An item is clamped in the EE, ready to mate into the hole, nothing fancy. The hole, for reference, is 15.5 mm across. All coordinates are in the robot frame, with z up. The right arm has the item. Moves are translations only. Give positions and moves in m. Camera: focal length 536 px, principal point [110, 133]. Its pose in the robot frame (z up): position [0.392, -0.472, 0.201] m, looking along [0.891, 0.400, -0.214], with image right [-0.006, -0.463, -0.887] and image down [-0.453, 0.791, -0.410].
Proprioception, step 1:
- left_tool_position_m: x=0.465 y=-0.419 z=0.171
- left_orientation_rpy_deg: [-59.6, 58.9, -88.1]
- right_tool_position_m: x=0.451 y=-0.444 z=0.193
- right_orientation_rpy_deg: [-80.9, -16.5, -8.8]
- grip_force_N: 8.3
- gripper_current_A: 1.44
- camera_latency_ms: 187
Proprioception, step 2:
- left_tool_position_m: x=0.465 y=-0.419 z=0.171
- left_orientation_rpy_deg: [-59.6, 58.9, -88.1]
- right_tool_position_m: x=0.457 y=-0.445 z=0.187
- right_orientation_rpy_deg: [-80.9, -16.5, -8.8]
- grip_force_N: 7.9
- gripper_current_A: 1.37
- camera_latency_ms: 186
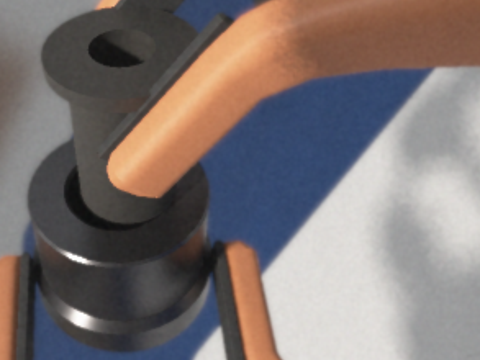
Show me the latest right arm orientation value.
[-80.9, -16.5, -8.8]
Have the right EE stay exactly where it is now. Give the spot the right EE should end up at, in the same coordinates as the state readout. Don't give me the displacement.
x=0.457 y=-0.445 z=0.187
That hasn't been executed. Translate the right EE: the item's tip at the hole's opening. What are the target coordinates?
x=0.457 y=-0.444 z=0.188
